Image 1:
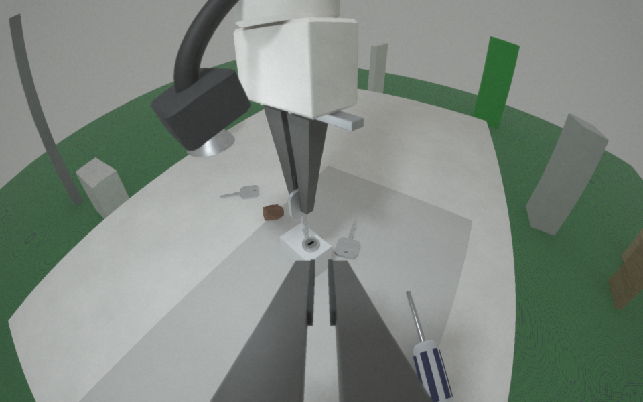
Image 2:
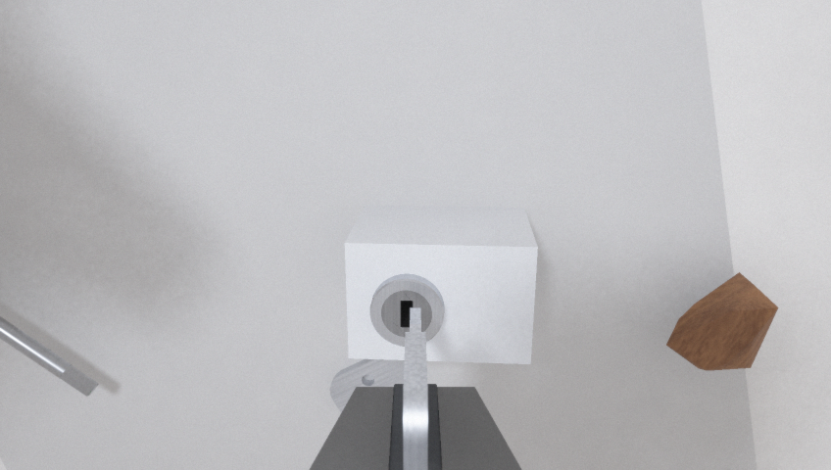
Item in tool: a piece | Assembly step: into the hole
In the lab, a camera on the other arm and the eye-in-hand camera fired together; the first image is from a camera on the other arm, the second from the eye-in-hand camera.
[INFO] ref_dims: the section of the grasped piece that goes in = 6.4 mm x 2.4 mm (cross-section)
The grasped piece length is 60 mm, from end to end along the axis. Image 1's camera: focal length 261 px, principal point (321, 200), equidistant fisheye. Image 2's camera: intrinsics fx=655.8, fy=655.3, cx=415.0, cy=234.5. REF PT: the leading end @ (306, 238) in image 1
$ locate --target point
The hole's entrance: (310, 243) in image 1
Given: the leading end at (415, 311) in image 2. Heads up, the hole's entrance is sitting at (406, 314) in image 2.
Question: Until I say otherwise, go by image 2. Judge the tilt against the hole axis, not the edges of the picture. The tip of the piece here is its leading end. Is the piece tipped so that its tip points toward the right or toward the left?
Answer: Its tip points toward the left.

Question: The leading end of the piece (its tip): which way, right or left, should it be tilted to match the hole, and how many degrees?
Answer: Right, 4°

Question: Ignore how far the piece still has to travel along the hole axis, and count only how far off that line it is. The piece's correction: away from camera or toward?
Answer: Away from the camera.

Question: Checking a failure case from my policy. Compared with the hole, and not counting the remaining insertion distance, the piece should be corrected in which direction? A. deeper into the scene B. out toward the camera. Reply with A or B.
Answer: A

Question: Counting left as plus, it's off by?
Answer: -2.0 mm
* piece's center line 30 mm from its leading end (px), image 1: (303, 215)
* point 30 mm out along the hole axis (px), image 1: (310, 221)
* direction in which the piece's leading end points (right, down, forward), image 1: [0.03, 0.79, 0.61]
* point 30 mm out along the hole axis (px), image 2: (394, 377)
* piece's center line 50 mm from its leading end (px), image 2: (415, 446)
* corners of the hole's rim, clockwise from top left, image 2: (400, 300), (413, 300), (413, 327), (400, 327)
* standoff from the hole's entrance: 0.73 cm
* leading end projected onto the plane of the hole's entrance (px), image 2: (417, 299)
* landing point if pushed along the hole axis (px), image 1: (306, 243)

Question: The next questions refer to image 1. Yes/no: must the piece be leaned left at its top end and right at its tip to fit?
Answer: no

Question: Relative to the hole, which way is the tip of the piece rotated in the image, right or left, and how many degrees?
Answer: Right, 2 degrees

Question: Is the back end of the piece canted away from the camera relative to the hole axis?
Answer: yes

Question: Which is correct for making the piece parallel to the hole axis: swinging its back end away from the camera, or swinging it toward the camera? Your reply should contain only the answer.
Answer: toward
